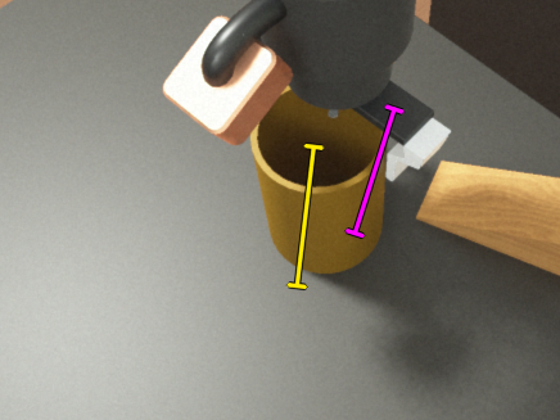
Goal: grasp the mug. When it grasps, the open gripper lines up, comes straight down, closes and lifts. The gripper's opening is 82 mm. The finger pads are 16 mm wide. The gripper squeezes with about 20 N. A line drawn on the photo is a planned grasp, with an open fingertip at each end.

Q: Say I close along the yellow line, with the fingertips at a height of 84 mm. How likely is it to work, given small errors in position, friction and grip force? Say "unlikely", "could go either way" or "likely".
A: likely
